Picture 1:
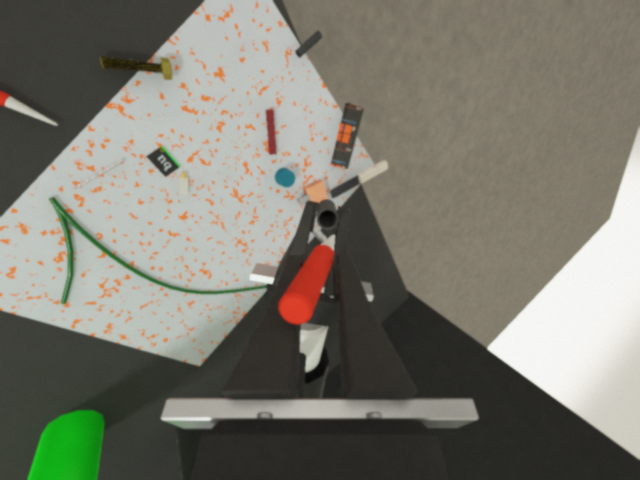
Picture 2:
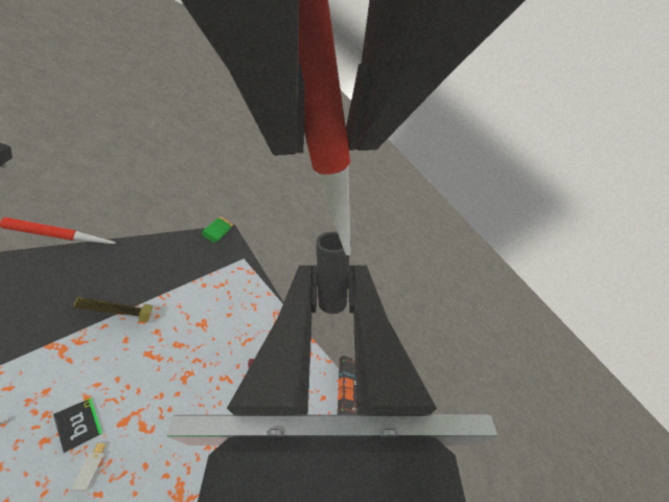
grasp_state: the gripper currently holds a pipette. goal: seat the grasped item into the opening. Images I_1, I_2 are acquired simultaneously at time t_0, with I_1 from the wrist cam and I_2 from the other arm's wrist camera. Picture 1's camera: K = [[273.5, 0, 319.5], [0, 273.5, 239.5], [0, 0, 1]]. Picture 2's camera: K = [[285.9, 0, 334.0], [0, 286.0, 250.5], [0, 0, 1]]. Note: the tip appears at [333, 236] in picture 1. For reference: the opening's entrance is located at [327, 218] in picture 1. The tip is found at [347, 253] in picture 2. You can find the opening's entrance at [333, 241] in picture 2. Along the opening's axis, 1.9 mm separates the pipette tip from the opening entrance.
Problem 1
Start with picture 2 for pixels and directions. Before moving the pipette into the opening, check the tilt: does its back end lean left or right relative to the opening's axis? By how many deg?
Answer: left, 10 deg
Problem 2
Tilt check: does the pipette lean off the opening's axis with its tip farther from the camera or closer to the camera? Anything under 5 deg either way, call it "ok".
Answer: ok
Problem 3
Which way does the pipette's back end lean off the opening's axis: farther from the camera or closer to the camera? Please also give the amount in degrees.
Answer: closer, 2 deg
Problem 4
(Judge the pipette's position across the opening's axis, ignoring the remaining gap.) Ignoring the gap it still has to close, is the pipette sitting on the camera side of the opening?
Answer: Yes
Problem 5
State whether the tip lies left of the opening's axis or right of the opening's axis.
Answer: right
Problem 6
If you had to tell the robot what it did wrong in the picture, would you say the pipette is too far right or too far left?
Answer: I'd say it's too far right.
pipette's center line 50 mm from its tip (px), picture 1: [319, 263]
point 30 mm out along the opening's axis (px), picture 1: [328, 230]
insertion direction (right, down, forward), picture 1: [0.00, -0.29, 0.96]
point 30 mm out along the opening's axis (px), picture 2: [334, 175]
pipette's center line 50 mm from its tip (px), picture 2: [323, 122]
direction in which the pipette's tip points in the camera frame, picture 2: [0.17, 0.74, 0.65]
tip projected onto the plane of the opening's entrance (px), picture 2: [347, 257]
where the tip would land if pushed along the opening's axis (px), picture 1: [333, 235]
